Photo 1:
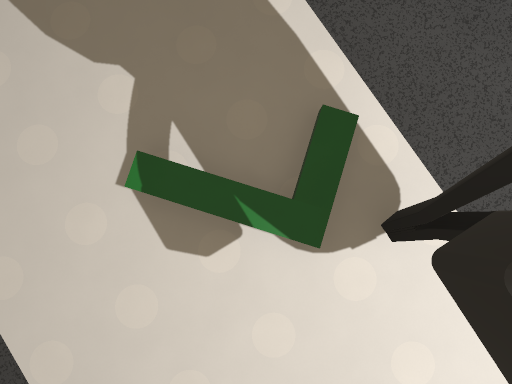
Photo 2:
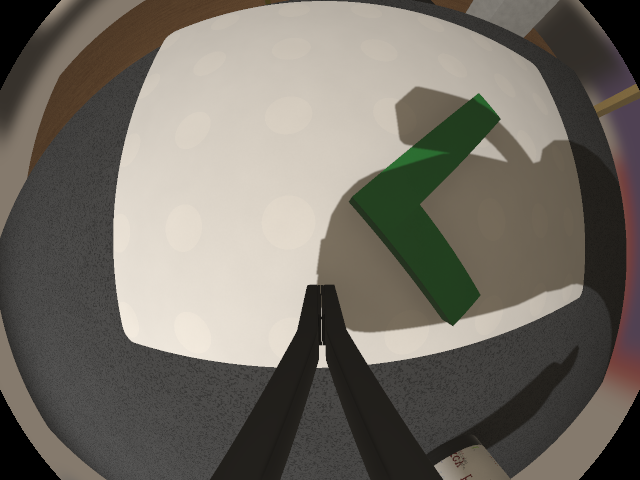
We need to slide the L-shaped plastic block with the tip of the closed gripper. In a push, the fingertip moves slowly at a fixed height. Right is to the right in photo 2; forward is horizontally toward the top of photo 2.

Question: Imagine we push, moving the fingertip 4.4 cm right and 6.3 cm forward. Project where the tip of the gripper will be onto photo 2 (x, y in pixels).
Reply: (410, 165)

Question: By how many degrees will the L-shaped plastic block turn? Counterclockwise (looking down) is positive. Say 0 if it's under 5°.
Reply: -22

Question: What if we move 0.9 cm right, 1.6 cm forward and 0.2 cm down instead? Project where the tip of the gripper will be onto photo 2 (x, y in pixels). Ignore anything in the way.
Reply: (341, 265)

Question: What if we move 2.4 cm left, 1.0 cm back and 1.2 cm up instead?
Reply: (262, 328)

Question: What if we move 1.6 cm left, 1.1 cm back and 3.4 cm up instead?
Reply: (271, 356)
